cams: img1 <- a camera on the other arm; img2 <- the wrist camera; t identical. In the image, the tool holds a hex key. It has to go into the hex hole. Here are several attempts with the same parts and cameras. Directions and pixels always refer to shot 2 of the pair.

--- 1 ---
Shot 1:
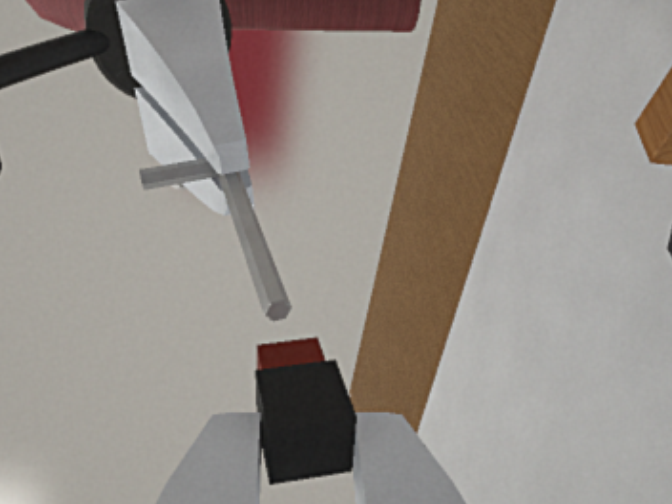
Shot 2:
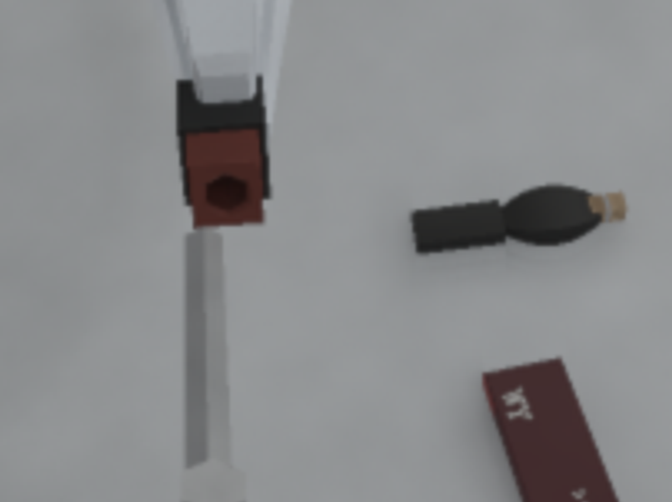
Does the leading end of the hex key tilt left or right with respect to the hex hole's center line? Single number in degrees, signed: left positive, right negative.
0

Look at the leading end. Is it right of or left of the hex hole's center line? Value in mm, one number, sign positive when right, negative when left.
-3.7

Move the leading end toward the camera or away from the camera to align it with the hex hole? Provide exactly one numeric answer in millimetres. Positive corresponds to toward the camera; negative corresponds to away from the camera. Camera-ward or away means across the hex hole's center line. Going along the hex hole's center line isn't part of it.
0.4

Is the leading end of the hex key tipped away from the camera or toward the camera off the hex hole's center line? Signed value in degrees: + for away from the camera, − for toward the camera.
2
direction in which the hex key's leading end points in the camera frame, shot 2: [0.01, -0.60, 0.80]

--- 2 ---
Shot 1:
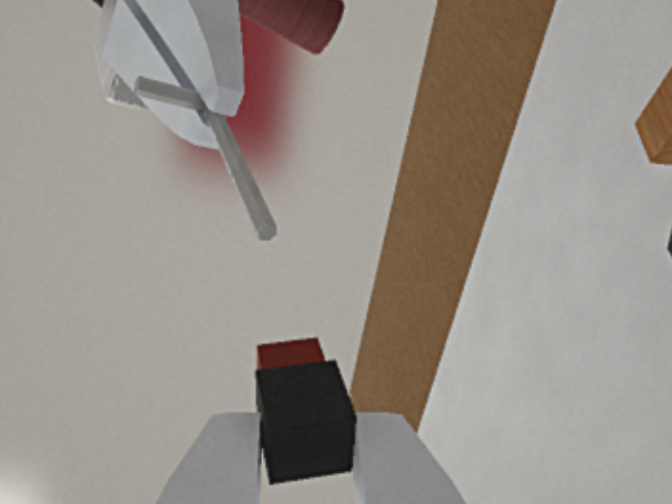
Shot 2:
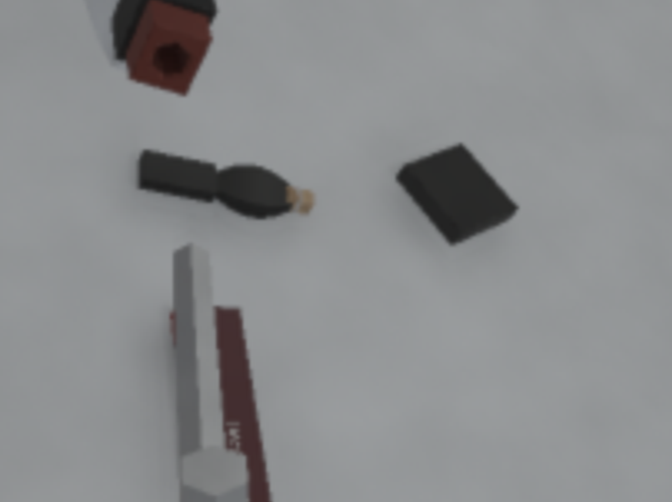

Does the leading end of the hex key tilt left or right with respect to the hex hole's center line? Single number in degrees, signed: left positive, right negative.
-3

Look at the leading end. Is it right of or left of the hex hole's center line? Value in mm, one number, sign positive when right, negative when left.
-2.1

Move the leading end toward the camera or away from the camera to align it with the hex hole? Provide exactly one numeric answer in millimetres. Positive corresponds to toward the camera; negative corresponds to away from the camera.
3.6

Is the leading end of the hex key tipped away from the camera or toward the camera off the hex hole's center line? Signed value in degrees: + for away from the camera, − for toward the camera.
9
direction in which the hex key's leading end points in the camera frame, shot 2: [-0.01, -0.56, 0.83]

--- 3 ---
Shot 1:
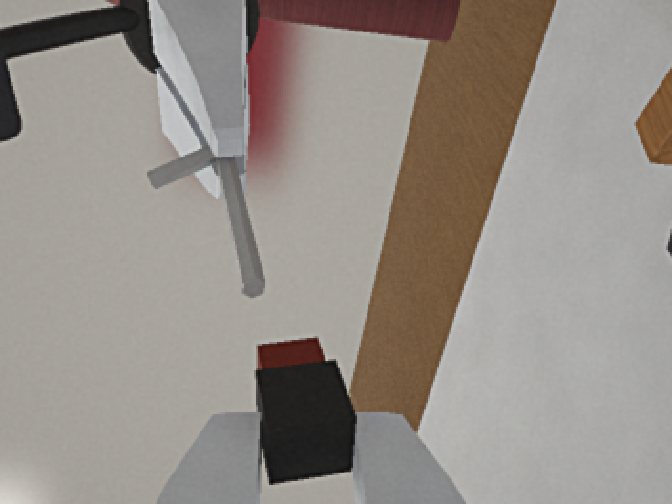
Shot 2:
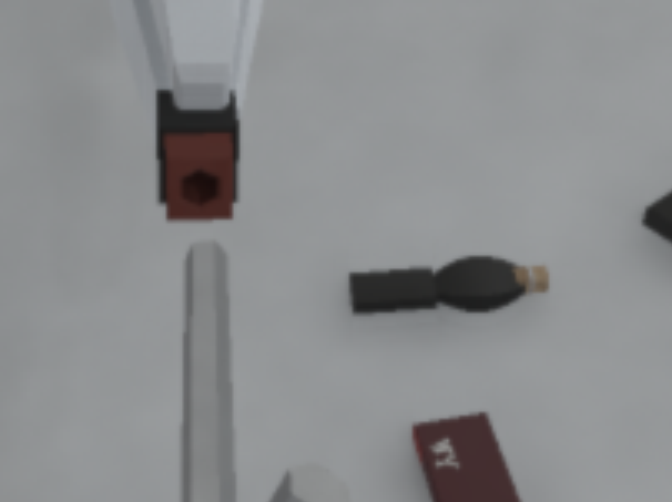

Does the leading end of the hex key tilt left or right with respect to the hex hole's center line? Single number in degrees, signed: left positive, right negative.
-2

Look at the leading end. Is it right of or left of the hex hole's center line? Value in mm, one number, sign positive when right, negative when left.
0.2

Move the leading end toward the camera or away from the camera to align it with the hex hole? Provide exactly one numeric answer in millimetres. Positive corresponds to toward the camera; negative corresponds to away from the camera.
-3.1

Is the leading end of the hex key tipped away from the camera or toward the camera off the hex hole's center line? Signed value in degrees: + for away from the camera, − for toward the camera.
-1
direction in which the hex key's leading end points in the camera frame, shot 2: [0.02, -0.57, 0.82]

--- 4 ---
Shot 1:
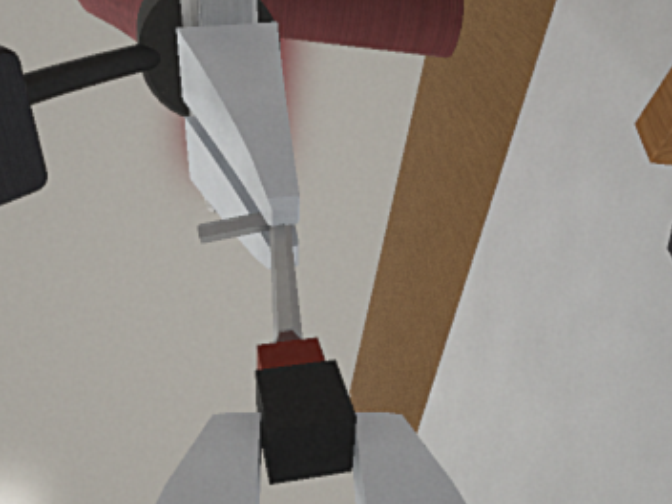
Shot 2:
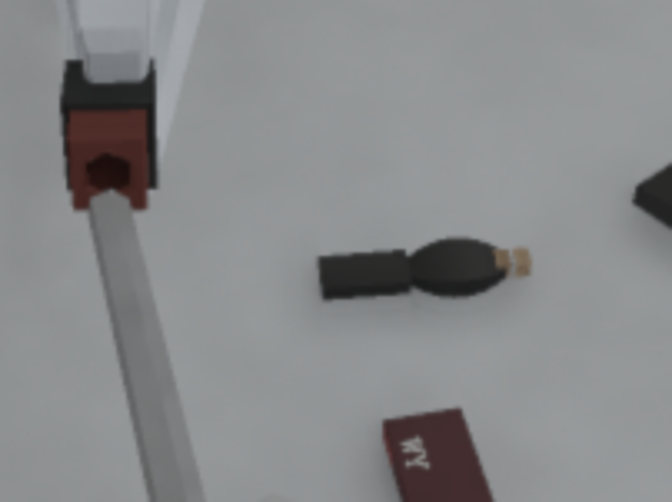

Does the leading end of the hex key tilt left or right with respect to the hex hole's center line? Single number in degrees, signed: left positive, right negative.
11

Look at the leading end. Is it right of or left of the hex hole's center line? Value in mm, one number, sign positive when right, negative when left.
0.1

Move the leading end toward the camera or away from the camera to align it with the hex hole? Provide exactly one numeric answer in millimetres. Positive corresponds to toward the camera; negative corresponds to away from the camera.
1.4

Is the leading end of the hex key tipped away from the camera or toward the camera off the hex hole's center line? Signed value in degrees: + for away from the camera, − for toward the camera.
-8
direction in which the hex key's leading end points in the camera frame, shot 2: [-0.19, -0.68, 0.71]

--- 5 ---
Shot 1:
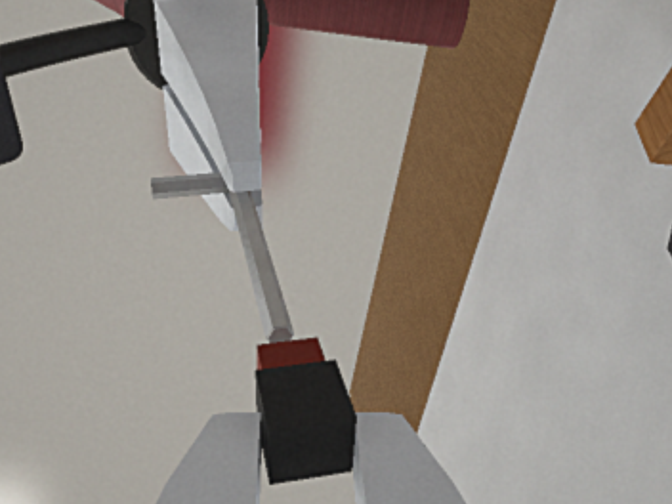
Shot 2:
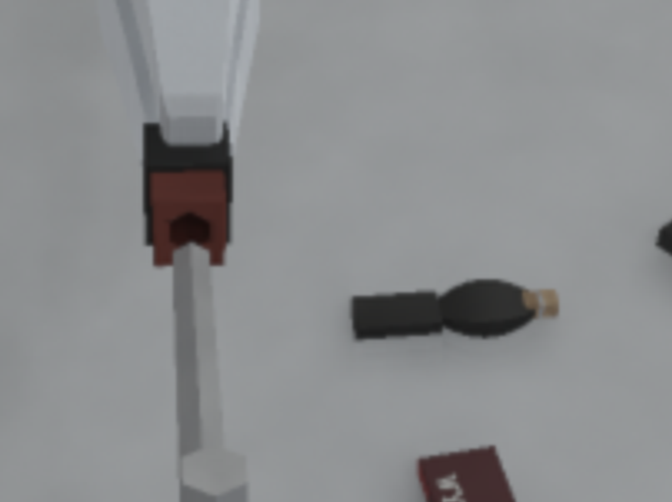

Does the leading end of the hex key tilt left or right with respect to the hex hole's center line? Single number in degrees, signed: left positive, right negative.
0

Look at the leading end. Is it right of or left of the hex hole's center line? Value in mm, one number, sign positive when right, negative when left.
0.0

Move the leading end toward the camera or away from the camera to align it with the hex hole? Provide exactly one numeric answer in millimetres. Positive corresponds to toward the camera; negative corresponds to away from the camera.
0.0

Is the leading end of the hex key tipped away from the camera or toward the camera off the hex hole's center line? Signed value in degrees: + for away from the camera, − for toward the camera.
0
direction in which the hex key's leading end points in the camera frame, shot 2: [-0.01, -0.56, 0.83]
